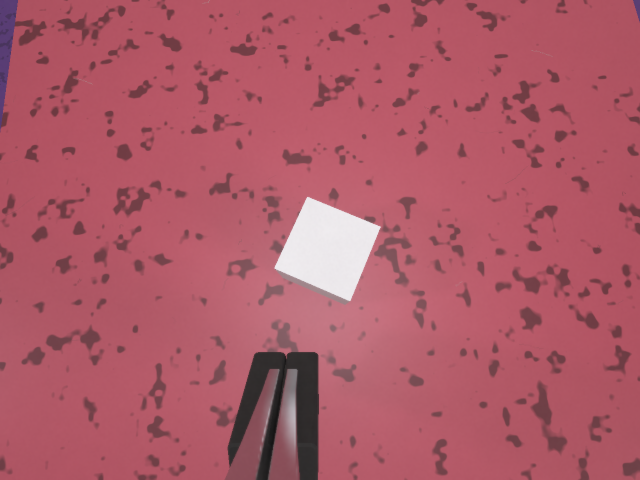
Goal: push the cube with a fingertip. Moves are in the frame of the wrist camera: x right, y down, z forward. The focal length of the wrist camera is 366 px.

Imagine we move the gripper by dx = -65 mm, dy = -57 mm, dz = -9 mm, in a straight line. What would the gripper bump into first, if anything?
Nothing

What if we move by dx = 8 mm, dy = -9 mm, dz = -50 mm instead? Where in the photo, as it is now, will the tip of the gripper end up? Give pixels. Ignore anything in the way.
(307, 450)
